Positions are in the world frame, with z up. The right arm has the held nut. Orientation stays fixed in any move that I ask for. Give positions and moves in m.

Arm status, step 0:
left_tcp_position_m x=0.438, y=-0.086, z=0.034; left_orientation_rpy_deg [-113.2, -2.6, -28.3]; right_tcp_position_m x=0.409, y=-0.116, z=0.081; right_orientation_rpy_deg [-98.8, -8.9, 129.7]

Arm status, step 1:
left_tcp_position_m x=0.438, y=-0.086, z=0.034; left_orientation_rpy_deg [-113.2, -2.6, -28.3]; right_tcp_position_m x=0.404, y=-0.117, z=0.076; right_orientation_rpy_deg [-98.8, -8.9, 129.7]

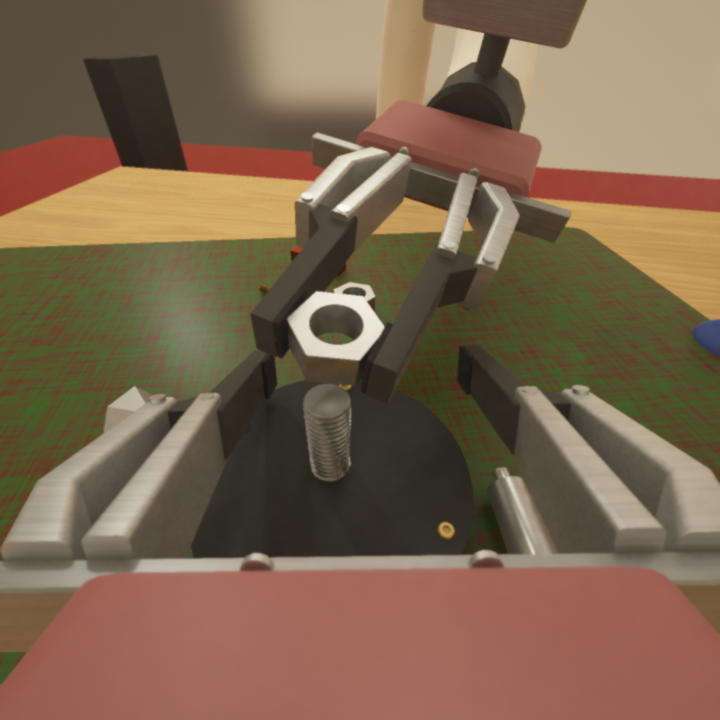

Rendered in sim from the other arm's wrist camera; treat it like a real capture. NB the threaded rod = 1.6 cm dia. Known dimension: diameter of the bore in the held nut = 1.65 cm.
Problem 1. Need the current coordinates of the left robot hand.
x=0.438, y=-0.086, z=0.034

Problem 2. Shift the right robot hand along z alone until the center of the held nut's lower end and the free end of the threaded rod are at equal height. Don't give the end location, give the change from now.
x=0.000, y=0.000, z=-0.013

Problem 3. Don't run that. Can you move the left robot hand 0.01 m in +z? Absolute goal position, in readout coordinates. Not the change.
x=0.438, y=-0.086, z=0.044
